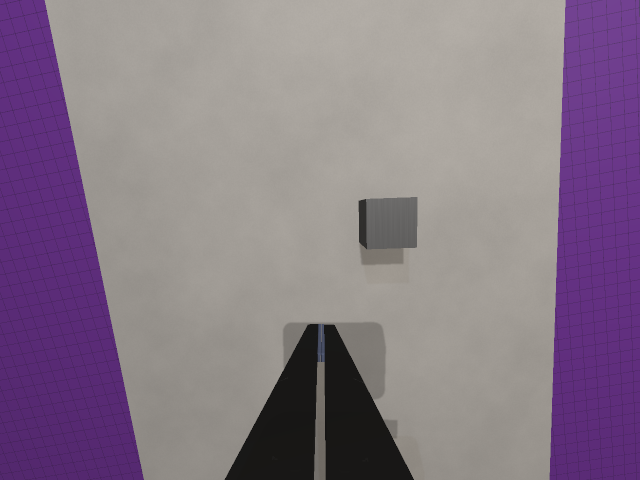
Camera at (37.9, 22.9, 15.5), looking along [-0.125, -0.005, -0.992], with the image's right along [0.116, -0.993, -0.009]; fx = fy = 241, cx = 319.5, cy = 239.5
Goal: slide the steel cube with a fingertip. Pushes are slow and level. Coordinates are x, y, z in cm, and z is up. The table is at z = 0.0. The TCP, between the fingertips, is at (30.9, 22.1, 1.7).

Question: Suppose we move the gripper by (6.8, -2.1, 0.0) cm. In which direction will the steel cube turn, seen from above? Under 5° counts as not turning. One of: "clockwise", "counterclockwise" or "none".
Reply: clockwise

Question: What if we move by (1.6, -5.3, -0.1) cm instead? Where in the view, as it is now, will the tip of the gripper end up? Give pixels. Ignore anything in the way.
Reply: (412, 311)
